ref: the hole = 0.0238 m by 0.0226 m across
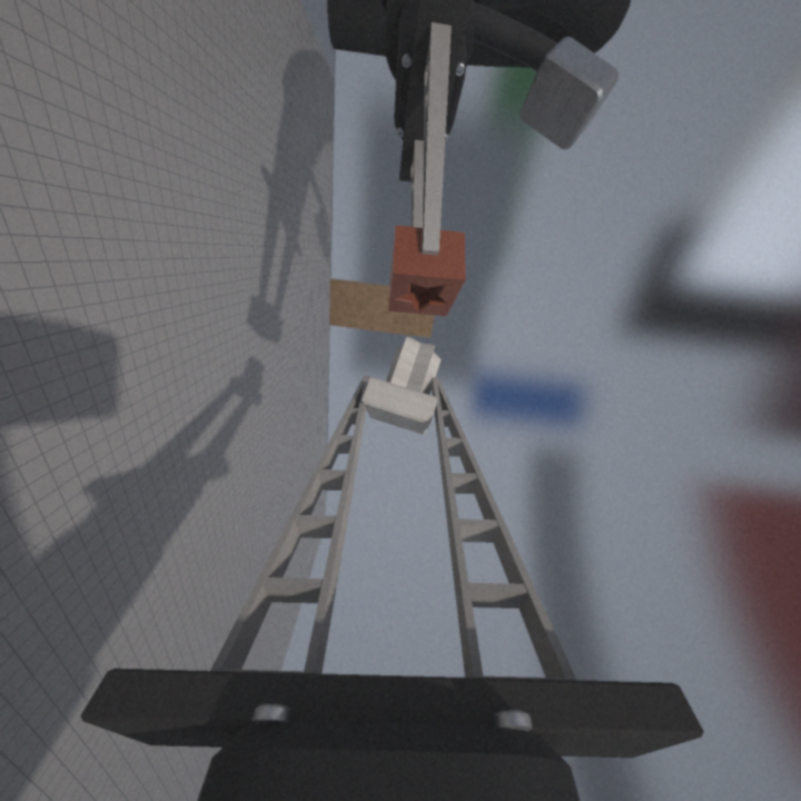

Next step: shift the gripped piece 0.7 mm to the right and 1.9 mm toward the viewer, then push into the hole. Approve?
No. That move goes the wrong way. Swing the gripped piece's tail end 16 deg to the right and 4 deg away from the viewer, pivoting on its tip. Turn it 6 deg clockwise, as seen from its tail end. Shift the gripped piece 0.7 mm to the right and 1.9 mm away from the viewer. Then push it straight in.

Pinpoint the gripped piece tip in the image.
[420, 347]

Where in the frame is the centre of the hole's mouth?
[423, 297]

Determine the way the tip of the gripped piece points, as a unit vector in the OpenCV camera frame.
[0.31, -0.92, 0.25]

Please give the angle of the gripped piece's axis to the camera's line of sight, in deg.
65

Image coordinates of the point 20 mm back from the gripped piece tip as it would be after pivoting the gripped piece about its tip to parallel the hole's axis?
[419, 390]

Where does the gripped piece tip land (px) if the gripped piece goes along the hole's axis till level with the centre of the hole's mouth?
[421, 295]

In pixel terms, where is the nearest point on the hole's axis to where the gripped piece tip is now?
[421, 349]
